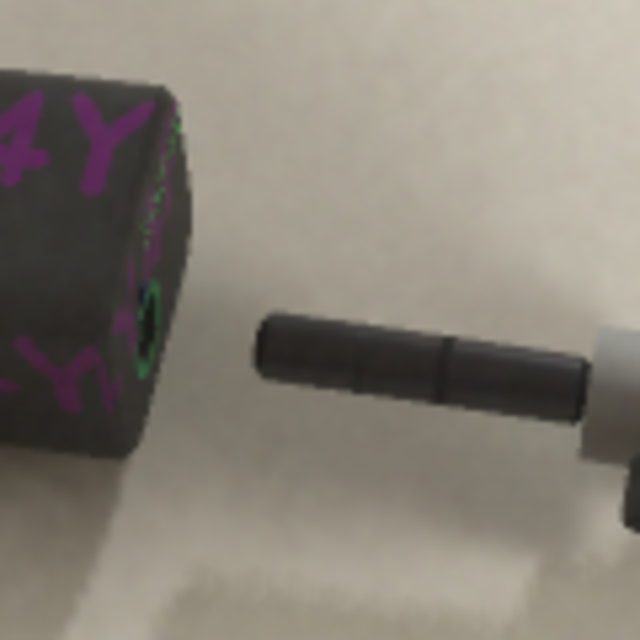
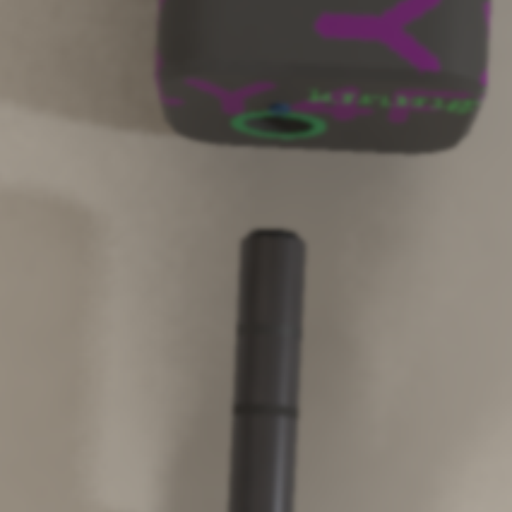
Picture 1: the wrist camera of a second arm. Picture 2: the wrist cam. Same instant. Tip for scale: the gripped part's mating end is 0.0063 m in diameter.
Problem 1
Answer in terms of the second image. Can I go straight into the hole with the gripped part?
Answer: Yes. It's lined up and straight, so push it straight in.
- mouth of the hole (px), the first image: (148, 329)
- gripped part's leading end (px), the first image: (258, 344)
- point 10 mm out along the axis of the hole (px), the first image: (256, 344)
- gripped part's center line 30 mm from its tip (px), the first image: (590, 392)
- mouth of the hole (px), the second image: (278, 124)
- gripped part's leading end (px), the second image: (273, 232)
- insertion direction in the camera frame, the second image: [0.05, -1.00, -0.02]
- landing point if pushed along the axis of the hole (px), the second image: (278, 125)
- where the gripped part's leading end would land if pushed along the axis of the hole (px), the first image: (148, 330)
